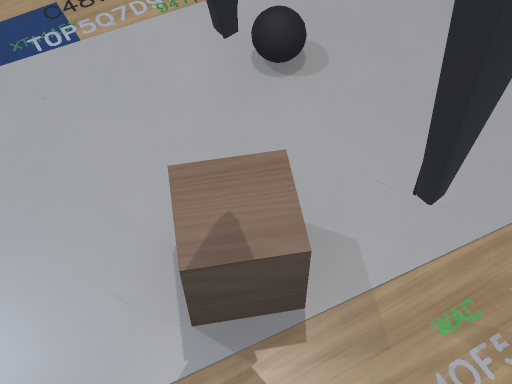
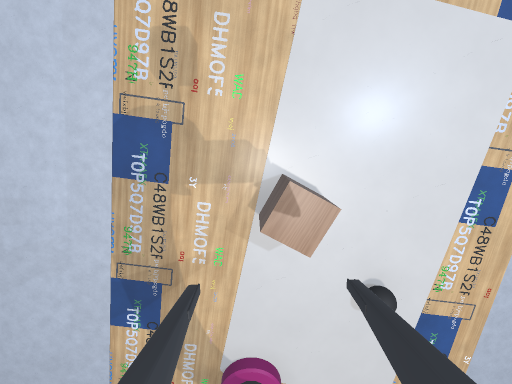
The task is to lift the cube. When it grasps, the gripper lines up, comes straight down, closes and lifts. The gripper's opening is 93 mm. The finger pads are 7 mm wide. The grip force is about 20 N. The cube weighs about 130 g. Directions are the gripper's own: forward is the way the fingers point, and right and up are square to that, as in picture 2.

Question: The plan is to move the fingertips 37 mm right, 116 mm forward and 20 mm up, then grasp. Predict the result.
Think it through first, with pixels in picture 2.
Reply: Open fingertips: (255, 207) and (338, 205)
Their height above the table: 35 mm
Way in: clear.
The fingers overlap it by 25 mm from their tips.
Width at the pads: 73 mm
Once gripped, the pads press on it about 15° from head-on.
Weight: about 130 g
Center of mass: (295, 212), 11 mm horizontally from the middle of where it's gripped
The pads can hold that.
Answer: It's held firmly, and lifts cleanly.

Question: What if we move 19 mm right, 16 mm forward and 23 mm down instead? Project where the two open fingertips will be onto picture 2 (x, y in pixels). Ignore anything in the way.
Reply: (234, 301) and (362, 297)

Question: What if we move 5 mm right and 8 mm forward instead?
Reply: (210, 280) and (349, 276)

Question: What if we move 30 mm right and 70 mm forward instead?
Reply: (249, 240) and (348, 237)

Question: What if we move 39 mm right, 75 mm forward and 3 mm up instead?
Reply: (258, 235) and (355, 232)
